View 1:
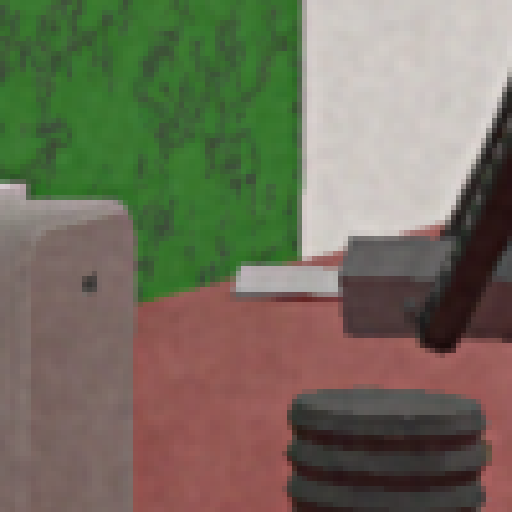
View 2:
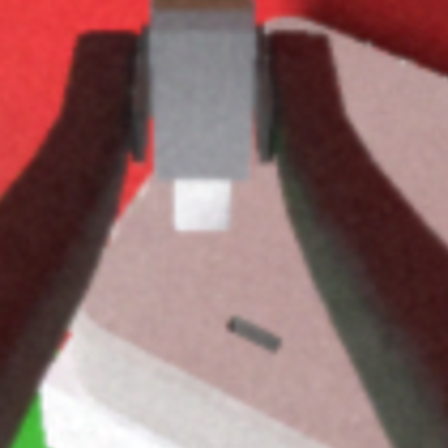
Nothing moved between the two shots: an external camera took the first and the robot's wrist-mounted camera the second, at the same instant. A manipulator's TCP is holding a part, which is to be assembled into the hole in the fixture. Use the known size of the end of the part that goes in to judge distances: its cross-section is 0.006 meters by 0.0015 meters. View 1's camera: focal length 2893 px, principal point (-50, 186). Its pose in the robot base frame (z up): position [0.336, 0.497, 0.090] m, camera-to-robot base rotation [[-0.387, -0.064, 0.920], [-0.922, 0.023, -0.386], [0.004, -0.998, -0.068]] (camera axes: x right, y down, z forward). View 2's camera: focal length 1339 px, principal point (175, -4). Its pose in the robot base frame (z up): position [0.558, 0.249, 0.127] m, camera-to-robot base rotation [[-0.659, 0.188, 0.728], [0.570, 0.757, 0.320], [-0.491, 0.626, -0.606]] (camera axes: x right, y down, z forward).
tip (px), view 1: (237, 282)
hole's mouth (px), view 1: (90, 284)
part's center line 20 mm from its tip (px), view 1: (390, 286)
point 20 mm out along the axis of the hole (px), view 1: (239, 290)
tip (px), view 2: (202, 224)
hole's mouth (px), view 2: (254, 333)
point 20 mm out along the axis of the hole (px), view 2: (265, 240)
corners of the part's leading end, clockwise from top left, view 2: (175, 218), (229, 218), (229, 229), (175, 229)
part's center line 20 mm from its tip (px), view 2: (202, 109)
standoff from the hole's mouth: 1.78 cm
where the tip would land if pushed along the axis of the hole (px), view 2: (197, 307)
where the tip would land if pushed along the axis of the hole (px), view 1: (106, 277)
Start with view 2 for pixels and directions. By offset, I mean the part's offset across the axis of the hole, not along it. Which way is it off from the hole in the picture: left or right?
Left
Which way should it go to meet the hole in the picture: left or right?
Right
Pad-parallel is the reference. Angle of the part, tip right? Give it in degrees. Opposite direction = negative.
0
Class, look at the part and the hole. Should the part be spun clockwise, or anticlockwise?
clockwise
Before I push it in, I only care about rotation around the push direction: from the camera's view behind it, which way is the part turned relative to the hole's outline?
Counterclockwise
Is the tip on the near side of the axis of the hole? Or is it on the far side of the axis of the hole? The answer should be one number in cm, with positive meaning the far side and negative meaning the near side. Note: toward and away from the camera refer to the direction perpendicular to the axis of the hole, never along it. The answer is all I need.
0.27
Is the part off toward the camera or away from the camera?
away from the camera
